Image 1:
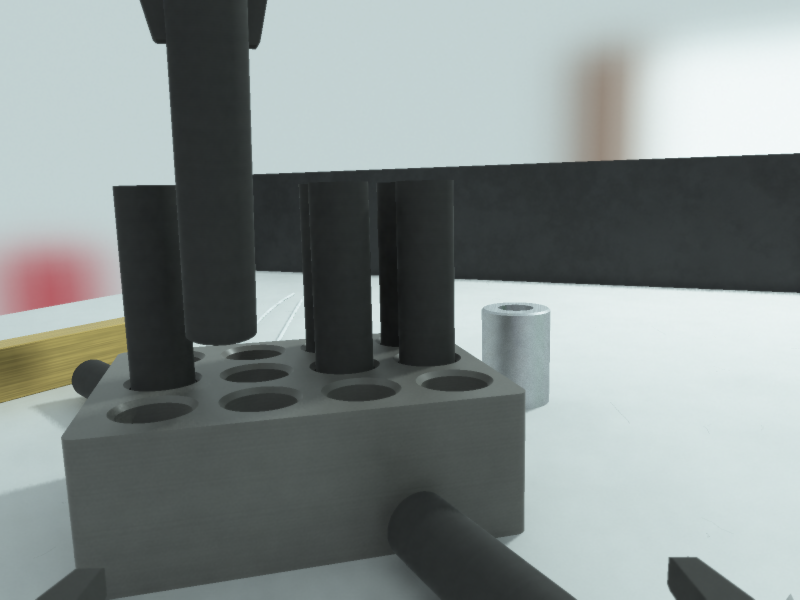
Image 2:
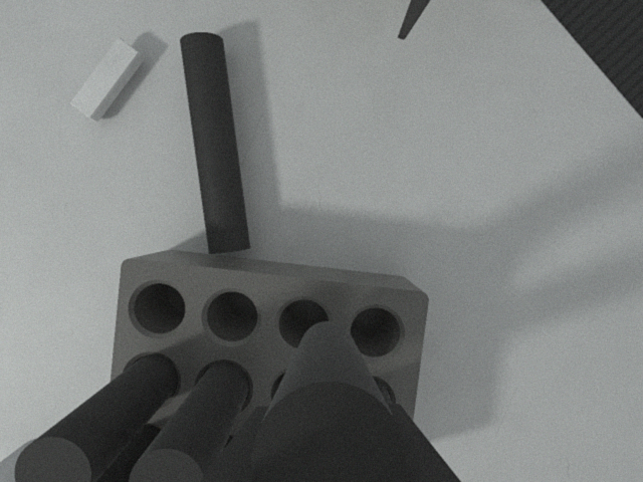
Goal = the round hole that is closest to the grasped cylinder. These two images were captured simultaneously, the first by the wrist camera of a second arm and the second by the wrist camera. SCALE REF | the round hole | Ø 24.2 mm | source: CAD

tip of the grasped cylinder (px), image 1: (221, 332)
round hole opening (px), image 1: (261, 398)
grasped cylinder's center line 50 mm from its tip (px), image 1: (214, 181)
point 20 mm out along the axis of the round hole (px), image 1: (257, 340)
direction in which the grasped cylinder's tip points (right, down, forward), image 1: [-0.04, 0.95, 0.32]
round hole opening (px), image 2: (303, 325)
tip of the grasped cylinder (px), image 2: (327, 349)
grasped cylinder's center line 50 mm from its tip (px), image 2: (327, 372)
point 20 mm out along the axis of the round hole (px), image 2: (301, 337)
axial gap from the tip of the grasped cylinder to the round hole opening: 23 mm
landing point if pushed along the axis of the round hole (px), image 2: (327, 333)
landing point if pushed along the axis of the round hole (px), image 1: (226, 399)
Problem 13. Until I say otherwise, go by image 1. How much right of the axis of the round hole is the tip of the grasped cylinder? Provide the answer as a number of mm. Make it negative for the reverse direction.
-12
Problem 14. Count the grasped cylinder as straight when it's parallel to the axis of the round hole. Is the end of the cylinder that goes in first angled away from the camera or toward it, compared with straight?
away
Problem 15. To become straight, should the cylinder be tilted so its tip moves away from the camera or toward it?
It should be tilted so its tip moves toward the camera.
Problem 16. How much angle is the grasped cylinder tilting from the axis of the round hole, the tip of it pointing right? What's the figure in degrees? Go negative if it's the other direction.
-1.2
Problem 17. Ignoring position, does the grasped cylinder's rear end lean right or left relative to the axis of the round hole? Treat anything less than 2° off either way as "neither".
neither
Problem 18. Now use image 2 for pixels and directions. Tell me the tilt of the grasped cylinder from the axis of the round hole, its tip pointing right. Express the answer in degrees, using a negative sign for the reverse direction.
1.0
